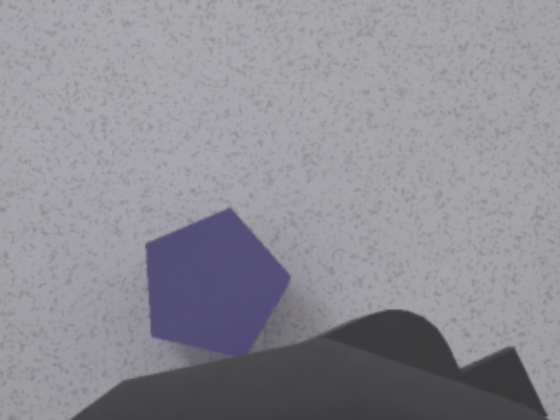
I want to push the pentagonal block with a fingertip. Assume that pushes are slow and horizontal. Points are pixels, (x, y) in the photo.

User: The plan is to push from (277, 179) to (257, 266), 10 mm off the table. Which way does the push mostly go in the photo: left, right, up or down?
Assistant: down

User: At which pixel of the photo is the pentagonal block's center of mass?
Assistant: (216, 287)

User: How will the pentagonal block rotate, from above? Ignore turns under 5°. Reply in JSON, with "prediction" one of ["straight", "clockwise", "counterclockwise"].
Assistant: {"prediction": "clockwise"}
